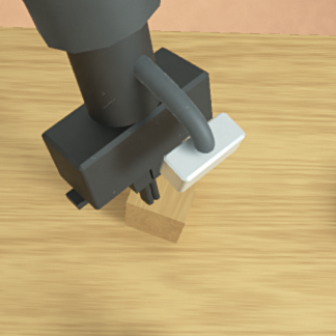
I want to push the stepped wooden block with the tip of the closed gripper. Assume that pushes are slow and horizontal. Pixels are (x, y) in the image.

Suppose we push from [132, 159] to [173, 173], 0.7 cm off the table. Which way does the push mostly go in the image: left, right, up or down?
right

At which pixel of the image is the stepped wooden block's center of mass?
[161, 202]

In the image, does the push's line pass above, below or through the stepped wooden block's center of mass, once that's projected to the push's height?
Above it

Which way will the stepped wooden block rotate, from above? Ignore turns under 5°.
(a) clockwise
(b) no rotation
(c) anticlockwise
a
